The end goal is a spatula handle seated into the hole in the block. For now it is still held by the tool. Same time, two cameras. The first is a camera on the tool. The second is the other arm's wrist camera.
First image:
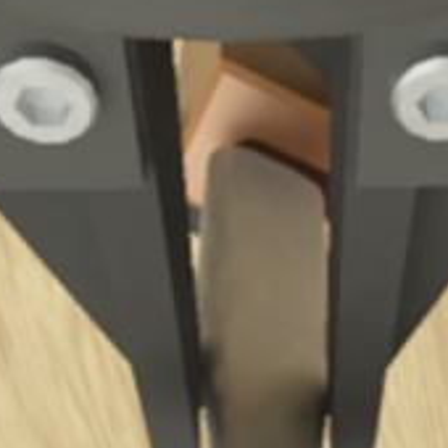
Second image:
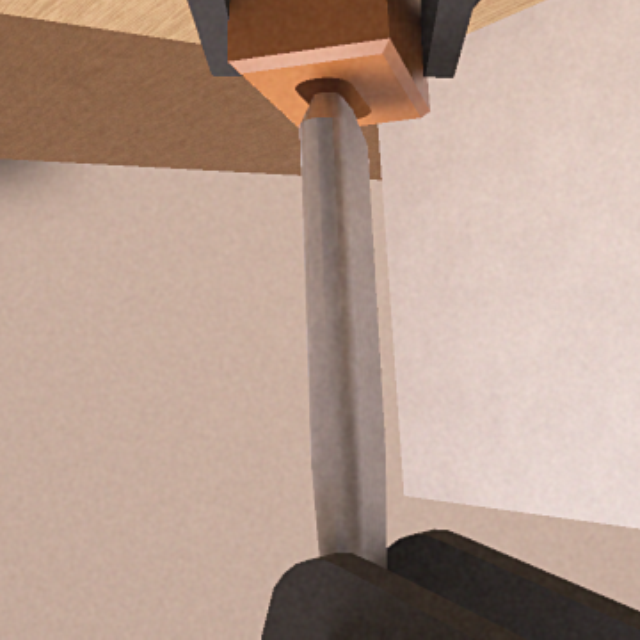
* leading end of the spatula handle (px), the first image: (265, 171)
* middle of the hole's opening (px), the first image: (286, 181)
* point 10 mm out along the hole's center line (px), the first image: (287, 215)
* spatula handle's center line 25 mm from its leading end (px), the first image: (265, 261)
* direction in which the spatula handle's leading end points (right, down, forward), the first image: [-0.05, -0.59, 0.80]
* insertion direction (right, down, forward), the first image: [-0.05, -0.59, 0.80]
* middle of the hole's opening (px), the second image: (334, 100)
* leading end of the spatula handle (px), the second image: (333, 104)
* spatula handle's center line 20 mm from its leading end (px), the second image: (341, 271)
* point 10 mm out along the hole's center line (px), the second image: (338, 178)
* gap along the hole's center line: 1.7 mm
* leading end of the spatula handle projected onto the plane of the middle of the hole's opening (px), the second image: (333, 91)
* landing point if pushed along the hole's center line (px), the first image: (265, 165)
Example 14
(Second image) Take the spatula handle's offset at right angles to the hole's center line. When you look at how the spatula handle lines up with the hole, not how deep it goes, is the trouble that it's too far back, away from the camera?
No
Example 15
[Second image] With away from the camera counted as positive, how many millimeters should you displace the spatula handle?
3.4 mm
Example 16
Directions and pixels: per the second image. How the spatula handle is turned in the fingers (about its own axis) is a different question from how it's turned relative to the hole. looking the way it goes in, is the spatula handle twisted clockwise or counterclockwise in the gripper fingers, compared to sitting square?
clockwise
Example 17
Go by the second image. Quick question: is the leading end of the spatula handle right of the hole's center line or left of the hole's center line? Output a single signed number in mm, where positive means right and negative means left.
-0.2
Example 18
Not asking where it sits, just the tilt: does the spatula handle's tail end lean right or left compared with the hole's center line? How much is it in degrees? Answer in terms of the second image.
0 degrees
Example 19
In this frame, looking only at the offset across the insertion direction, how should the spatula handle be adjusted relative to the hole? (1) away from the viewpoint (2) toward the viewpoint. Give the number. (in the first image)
1
